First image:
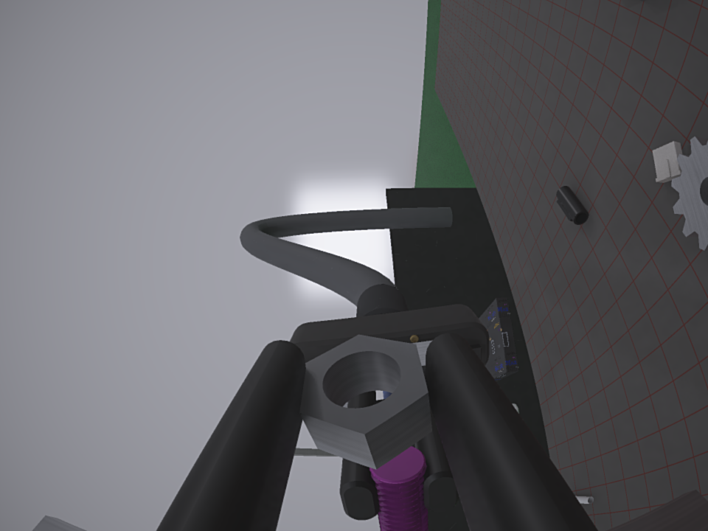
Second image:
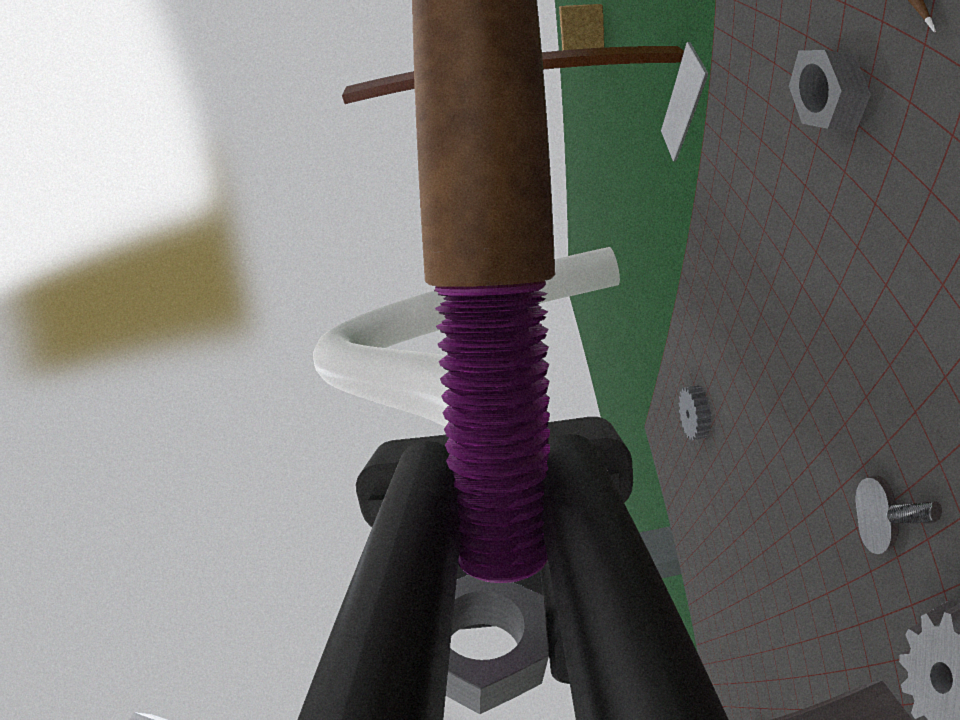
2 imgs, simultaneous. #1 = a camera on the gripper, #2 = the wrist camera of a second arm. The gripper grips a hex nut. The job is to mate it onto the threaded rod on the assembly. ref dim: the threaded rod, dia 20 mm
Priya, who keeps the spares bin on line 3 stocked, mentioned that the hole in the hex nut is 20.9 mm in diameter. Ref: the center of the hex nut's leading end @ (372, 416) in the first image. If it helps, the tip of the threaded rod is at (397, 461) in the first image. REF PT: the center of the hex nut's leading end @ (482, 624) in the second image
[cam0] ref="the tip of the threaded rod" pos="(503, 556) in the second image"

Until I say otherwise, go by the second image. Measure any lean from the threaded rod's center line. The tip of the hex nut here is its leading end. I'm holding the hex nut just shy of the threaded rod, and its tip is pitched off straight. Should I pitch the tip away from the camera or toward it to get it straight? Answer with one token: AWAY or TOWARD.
AWAY

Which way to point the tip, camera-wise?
Away from the camera.

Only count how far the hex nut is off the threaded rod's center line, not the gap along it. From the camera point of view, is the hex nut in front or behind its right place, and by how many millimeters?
Behind, 6.4 mm

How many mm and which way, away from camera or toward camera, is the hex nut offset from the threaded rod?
6.4 mm away from the camera.

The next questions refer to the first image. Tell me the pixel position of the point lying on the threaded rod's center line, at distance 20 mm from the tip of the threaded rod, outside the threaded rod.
(392, 418)

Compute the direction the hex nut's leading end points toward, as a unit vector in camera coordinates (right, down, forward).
[0.20, 0.87, 0.44]

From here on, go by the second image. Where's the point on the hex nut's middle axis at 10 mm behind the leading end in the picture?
(481, 642)

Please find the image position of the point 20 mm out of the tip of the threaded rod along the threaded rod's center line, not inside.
(505, 622)

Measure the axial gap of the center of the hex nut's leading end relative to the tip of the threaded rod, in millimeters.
26.2

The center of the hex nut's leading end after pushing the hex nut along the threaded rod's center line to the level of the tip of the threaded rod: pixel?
(476, 540)

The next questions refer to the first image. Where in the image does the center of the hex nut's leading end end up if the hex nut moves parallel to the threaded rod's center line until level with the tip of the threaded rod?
(381, 476)

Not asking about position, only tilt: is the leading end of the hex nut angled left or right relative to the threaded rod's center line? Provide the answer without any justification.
Right
